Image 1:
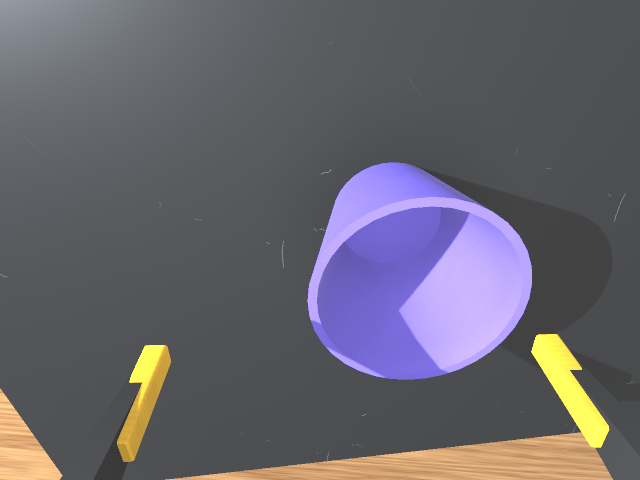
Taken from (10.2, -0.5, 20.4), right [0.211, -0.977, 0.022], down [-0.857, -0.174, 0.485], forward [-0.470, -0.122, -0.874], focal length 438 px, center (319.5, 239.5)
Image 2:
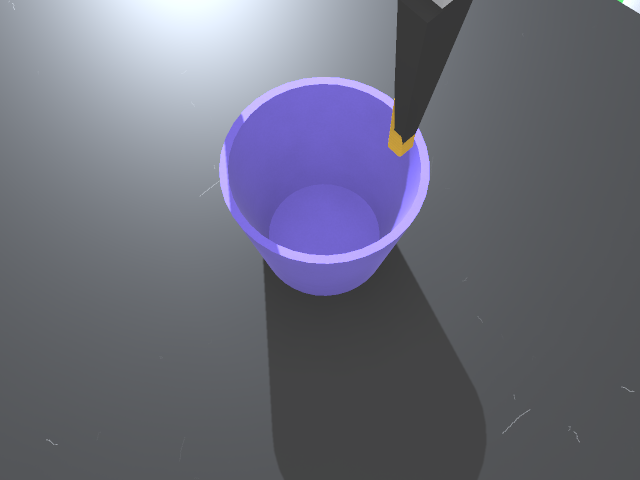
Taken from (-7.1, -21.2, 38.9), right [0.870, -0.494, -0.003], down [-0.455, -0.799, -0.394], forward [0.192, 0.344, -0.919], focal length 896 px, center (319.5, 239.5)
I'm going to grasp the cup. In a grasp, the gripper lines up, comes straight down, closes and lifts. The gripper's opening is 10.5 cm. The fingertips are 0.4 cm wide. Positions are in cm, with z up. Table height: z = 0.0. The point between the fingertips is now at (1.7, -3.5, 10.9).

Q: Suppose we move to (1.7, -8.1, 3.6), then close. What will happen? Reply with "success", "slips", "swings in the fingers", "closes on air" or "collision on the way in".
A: collision on the way in
